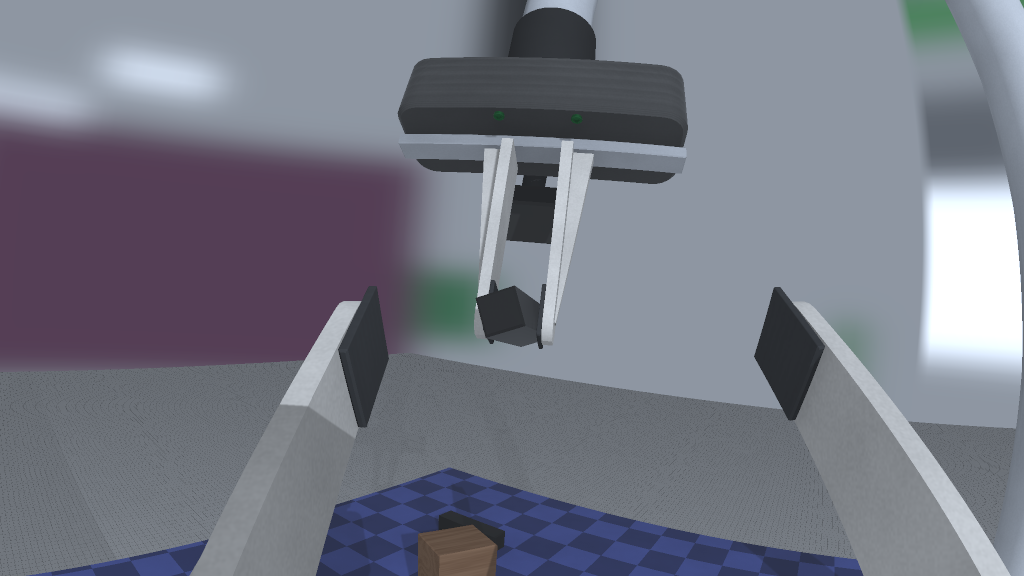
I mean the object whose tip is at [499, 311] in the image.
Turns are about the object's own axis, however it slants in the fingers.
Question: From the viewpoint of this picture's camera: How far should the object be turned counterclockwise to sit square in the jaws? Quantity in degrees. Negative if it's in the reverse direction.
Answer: -21
